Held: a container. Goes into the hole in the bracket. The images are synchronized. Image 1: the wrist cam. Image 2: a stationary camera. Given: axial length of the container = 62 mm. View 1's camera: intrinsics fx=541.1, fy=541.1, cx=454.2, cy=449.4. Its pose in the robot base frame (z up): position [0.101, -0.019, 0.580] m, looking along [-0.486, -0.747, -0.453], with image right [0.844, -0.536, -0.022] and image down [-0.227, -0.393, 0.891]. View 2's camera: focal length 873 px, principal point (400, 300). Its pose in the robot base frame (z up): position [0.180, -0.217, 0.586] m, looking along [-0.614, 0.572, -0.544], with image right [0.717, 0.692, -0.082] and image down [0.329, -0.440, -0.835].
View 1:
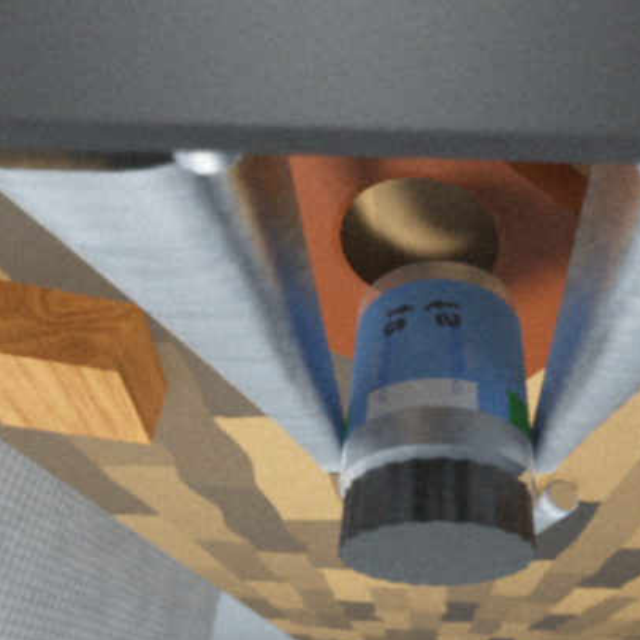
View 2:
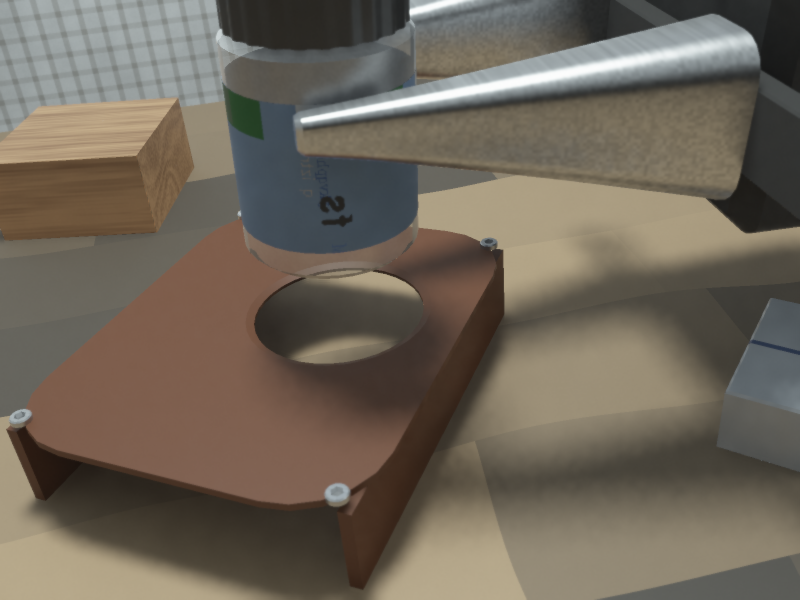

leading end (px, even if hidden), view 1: (440, 319)
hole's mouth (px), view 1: (419, 250)
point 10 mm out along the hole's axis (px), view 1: (418, 278)
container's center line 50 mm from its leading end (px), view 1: (438, 502)
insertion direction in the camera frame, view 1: [0.02, -0.89, 0.45]
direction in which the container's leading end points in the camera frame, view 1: [-0.01, -0.87, 0.50]
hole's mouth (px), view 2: (338, 308)
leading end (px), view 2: (332, 237)
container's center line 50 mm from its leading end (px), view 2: (315, 20)
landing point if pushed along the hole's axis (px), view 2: (344, 321)
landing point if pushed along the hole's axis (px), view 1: (443, 250)
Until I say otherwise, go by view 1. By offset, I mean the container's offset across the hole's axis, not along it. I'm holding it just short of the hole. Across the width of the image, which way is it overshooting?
To the right.
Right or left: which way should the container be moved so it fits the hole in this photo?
left
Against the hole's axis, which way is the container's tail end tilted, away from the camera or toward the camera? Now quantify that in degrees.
toward, 3°
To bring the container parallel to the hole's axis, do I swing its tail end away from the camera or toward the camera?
away
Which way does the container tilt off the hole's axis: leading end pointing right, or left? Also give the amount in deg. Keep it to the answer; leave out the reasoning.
left, 1°
